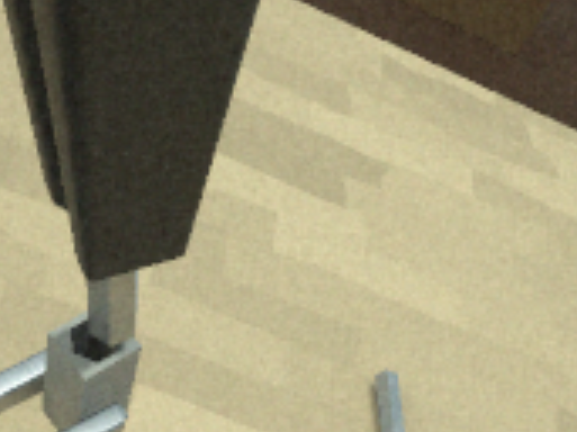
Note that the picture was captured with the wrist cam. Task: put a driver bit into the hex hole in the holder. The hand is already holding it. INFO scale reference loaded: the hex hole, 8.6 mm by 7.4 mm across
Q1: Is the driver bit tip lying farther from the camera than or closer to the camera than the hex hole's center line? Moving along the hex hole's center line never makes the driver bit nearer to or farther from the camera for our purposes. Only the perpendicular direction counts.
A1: Farther

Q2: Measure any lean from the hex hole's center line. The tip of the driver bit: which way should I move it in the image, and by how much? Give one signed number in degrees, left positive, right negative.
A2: 7°

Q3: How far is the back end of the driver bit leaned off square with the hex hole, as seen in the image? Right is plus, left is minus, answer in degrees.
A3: -7°

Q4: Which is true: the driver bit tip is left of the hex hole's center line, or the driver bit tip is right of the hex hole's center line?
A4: Right

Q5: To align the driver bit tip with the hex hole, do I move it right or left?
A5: Left

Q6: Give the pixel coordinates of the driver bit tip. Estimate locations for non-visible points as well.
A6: [113, 326]

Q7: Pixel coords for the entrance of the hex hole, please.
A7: [95, 339]

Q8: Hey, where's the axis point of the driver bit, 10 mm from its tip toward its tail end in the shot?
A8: [112, 284]

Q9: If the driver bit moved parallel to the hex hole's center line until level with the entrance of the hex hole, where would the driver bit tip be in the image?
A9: [112, 331]

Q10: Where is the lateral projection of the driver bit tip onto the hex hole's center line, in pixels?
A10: [95, 334]
